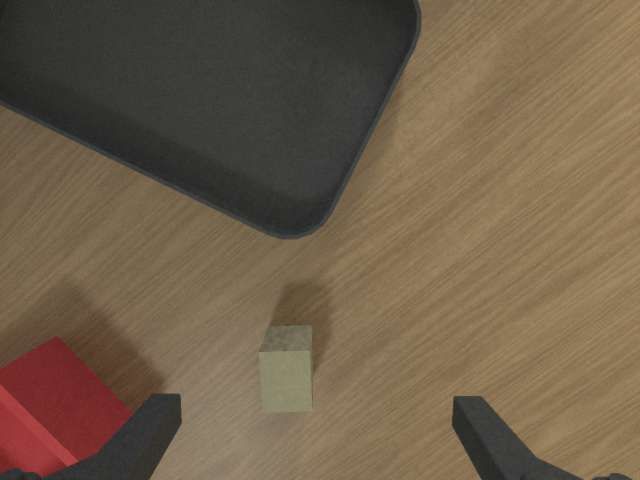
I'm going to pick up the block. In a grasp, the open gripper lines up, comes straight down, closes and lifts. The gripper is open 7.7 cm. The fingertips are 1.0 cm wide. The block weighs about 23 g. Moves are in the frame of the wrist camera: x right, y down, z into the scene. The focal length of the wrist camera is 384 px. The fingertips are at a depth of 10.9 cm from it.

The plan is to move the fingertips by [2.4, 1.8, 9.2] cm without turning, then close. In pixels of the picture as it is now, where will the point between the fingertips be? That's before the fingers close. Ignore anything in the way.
[363, 366]

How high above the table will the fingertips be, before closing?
1.7 cm

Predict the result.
A finger hits the block on the way in.

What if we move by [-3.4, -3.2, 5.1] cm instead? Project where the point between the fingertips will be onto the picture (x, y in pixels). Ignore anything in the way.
[236, 279]

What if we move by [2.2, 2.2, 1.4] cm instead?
[384, 458]

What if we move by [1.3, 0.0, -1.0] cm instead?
[367, 428]

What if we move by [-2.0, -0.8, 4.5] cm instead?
[267, 340]

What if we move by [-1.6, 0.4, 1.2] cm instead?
[265, 407]

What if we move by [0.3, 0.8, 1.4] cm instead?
[327, 417]

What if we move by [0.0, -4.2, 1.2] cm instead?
[317, 260]
